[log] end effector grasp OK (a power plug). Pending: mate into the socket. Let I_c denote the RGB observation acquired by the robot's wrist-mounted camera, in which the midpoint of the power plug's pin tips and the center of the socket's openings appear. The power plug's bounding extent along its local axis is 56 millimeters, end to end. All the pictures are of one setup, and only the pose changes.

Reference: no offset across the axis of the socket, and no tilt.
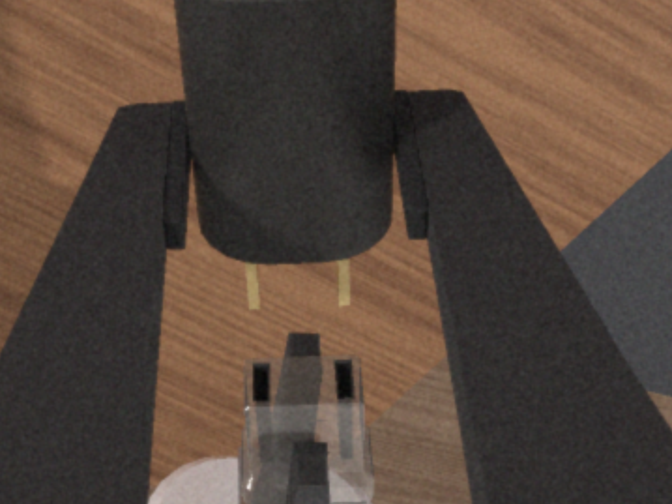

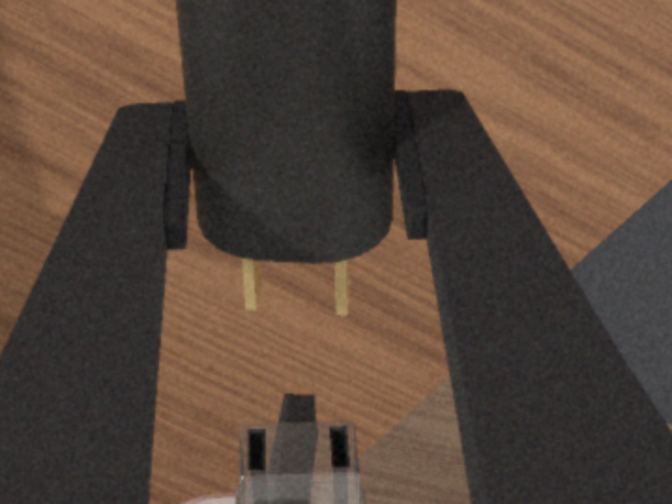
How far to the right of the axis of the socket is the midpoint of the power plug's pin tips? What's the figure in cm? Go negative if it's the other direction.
+0.11

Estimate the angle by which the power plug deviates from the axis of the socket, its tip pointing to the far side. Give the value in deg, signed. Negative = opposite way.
-3

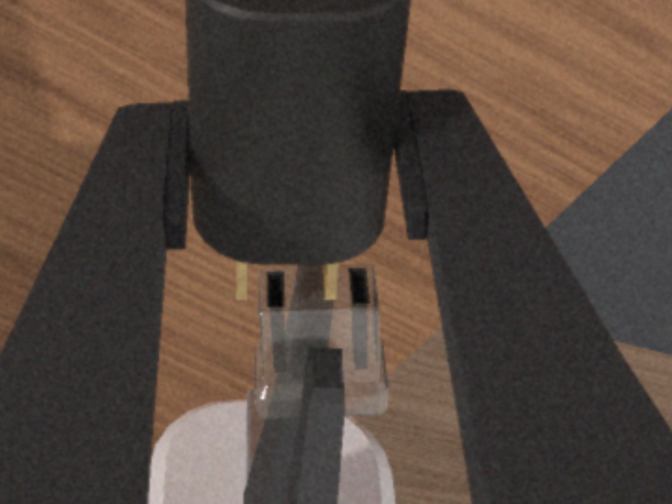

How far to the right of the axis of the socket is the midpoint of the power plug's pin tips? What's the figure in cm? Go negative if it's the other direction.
-0.47

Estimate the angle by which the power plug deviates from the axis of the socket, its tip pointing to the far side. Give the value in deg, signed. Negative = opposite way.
+4

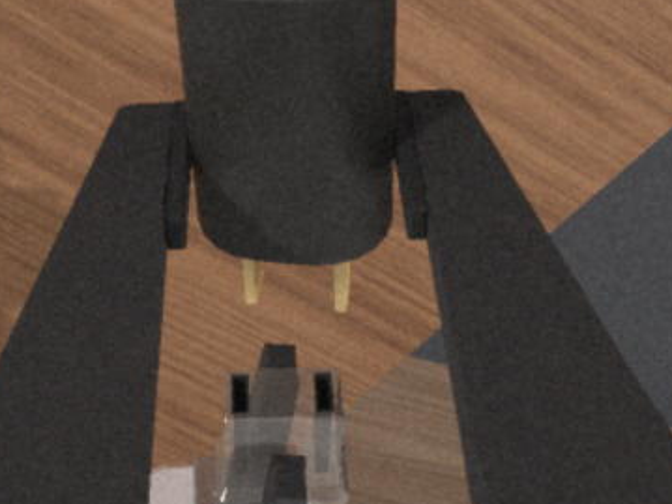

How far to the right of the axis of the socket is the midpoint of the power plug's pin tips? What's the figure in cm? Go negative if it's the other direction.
+0.20

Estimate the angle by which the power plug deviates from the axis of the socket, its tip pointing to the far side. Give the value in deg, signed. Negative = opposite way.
0

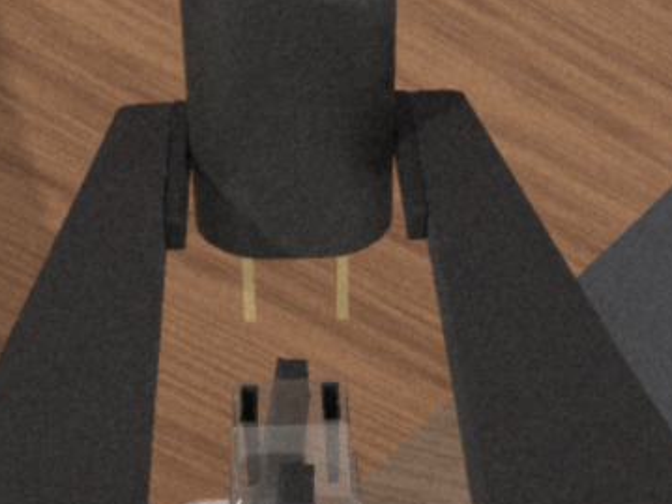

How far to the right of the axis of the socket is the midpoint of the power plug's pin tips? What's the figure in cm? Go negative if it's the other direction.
+0.16

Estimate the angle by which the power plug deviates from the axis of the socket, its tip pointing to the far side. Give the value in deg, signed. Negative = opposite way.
-5

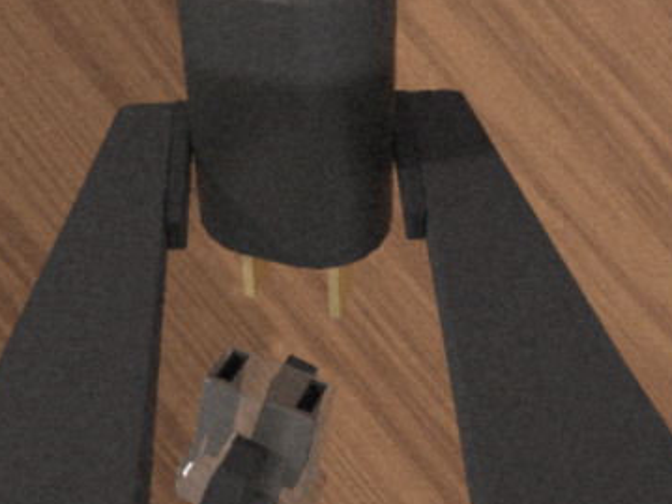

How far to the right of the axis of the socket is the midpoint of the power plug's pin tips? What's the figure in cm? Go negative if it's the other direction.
+0.13

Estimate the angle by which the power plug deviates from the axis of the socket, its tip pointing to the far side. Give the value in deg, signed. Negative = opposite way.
+12
